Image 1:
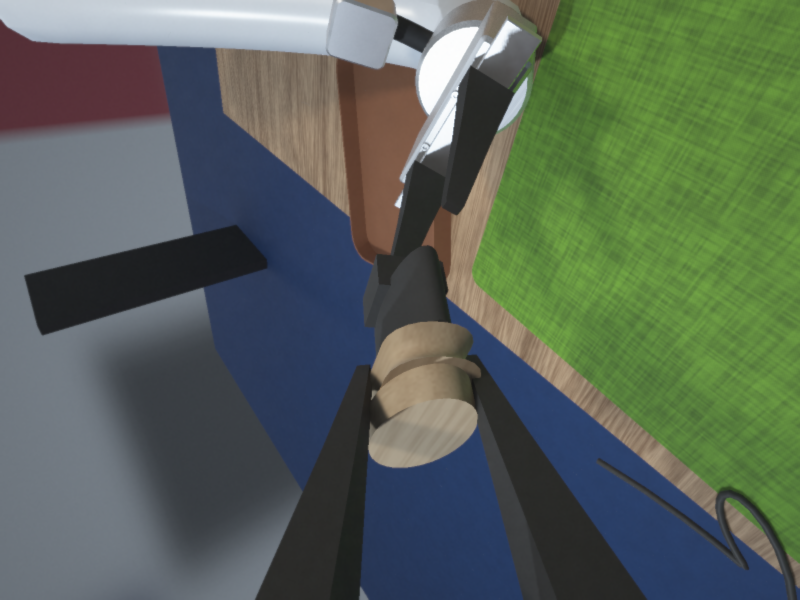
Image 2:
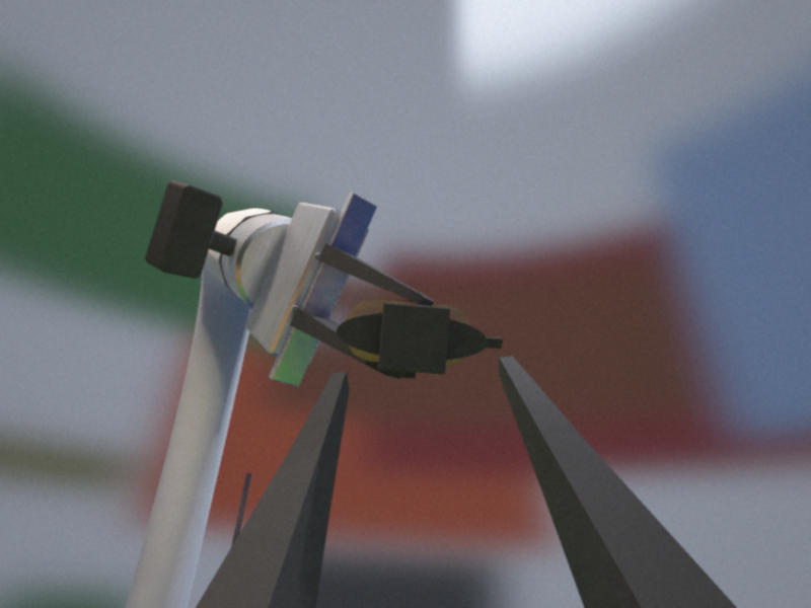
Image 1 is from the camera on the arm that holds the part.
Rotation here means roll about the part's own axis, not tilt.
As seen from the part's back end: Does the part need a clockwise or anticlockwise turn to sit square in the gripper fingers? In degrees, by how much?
Anticlockwise, 19°
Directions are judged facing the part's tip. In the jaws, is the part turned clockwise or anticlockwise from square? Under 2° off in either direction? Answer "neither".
Anticlockwise
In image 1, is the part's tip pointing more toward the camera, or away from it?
Away
